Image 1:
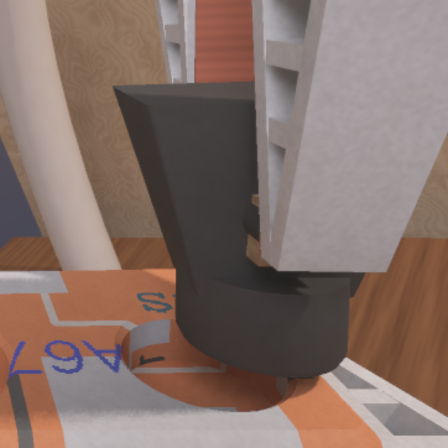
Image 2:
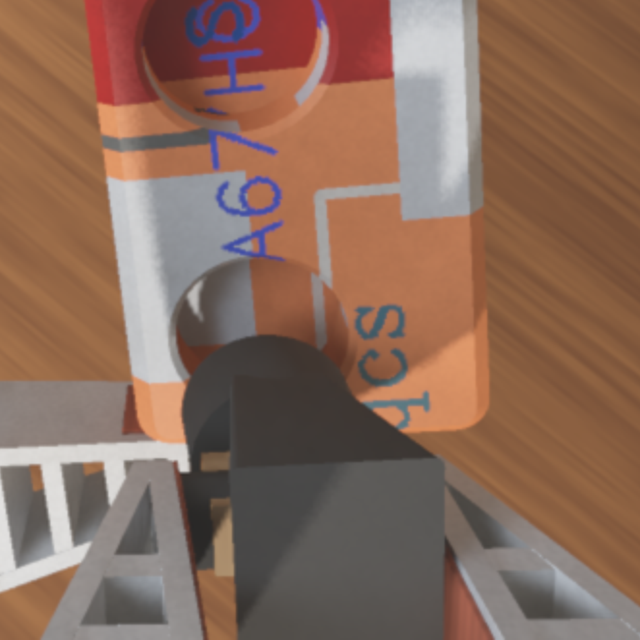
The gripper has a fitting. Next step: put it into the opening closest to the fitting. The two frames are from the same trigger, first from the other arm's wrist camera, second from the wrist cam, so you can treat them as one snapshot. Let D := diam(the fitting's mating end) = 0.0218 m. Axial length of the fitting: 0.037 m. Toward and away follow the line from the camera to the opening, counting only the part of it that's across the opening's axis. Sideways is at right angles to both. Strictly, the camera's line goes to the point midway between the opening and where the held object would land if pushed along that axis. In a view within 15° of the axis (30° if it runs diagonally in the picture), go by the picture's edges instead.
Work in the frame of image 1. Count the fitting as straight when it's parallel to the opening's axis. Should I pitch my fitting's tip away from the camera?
Yes.

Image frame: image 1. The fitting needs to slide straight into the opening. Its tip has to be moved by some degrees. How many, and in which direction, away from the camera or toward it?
3.6 degrees, away from the camera.

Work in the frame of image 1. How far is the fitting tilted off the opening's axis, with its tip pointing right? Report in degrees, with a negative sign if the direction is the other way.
1.9

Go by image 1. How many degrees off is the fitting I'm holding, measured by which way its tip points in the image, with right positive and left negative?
1.9°
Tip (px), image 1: (256, 336)
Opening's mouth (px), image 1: (200, 355)
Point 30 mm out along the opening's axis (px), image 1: (210, 165)
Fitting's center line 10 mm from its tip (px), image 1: (257, 272)
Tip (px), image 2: (264, 406)
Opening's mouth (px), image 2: (262, 340)
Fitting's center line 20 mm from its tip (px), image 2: (299, 510)
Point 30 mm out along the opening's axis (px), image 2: (296, 493)
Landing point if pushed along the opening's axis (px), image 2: (261, 391)
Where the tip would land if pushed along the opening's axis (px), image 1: (254, 357)

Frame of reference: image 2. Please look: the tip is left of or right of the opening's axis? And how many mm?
2 mm left

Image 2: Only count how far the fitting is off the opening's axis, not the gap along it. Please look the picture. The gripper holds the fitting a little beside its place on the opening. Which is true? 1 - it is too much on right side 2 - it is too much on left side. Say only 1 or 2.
2
